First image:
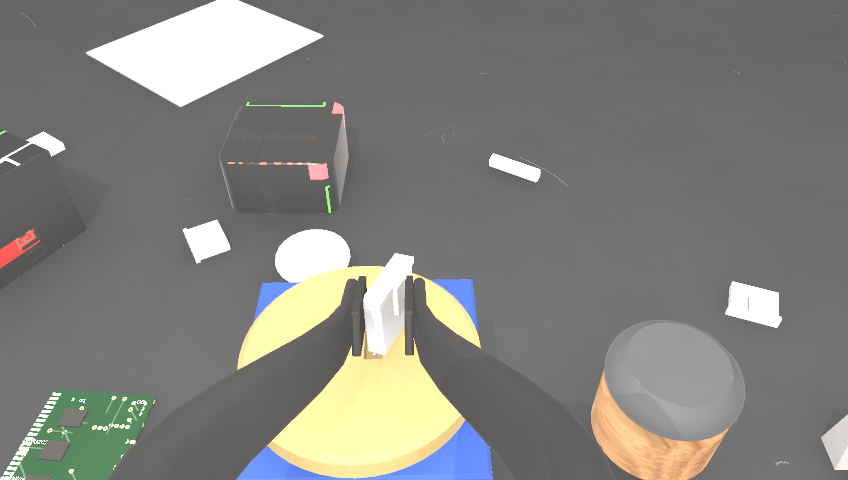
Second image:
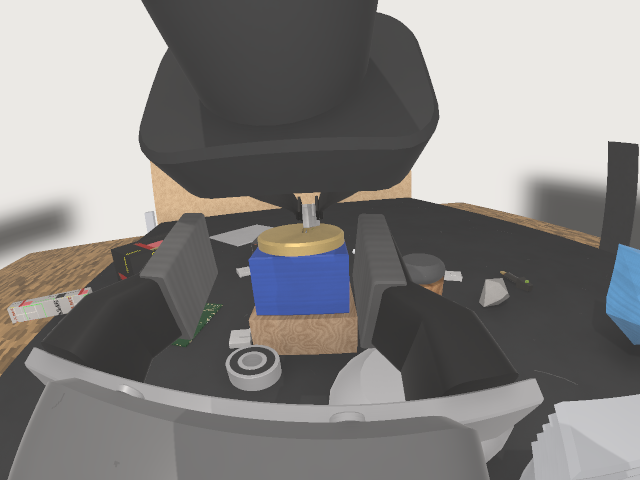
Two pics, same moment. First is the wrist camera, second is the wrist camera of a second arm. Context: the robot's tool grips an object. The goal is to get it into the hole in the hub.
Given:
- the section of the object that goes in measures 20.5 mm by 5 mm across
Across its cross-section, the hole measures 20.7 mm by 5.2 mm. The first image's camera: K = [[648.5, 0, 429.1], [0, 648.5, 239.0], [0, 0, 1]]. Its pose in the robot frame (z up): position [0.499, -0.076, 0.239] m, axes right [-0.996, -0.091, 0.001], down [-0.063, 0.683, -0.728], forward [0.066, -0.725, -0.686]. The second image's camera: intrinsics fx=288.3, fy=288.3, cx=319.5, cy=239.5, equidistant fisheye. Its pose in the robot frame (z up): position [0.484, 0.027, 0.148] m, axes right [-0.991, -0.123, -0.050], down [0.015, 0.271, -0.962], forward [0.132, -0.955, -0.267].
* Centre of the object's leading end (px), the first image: [392, 329]
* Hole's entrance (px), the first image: [374, 328]
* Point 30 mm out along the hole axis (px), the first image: [367, 252]
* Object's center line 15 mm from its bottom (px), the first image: [388, 286]
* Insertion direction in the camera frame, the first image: [0.00, 0.73, 0.69]
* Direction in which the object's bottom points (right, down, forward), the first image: [0.04, 0.83, 0.56]
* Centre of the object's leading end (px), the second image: [312, 226]
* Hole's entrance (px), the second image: [305, 229]
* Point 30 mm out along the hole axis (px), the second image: [303, 191]
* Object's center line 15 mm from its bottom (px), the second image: [310, 207]
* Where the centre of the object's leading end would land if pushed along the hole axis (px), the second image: [312, 230]
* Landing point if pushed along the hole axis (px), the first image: [392, 335]
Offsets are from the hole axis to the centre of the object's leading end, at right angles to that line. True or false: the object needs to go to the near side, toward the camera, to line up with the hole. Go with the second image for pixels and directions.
False
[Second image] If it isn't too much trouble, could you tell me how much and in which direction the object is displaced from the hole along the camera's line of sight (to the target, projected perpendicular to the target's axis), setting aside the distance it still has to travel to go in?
2.7 mm toward the camera
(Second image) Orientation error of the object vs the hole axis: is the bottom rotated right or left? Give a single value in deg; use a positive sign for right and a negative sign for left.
+1
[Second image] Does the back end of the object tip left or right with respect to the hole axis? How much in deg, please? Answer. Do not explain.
Left, 1 degree
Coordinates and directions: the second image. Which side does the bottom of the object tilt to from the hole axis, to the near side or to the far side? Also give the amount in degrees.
Near side, 9 degrees
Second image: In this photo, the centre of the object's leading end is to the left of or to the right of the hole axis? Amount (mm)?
Right, 5.0 mm
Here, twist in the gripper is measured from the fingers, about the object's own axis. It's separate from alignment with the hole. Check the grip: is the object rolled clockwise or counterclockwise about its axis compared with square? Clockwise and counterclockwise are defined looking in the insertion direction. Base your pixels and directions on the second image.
Clockwise
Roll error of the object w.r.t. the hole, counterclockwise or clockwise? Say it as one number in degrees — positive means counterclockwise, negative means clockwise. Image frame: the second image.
-23
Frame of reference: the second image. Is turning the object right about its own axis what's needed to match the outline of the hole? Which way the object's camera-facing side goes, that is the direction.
Yes
